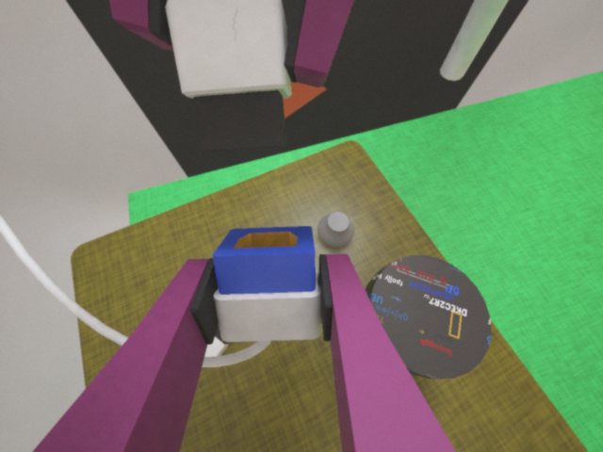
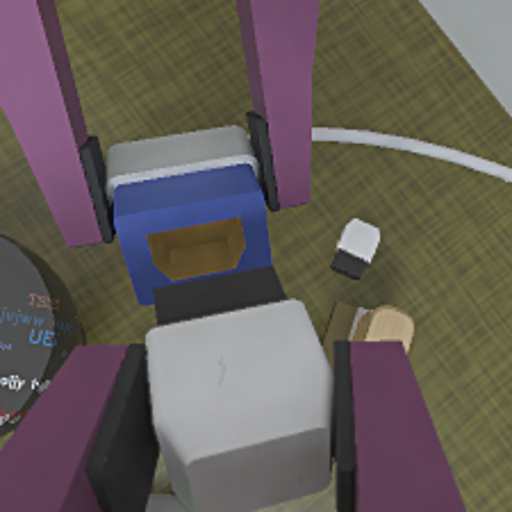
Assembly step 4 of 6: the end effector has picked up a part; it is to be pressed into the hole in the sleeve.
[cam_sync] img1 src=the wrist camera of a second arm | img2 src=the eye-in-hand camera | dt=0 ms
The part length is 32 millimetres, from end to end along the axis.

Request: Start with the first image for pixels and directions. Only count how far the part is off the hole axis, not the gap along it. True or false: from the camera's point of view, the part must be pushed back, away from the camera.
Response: True
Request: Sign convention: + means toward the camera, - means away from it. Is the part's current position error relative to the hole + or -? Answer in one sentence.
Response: The error is +.
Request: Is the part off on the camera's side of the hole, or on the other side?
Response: the camera's side
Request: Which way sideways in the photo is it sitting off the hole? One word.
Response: left
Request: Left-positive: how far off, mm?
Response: 2.7 mm
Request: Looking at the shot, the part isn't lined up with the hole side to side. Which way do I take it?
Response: Right
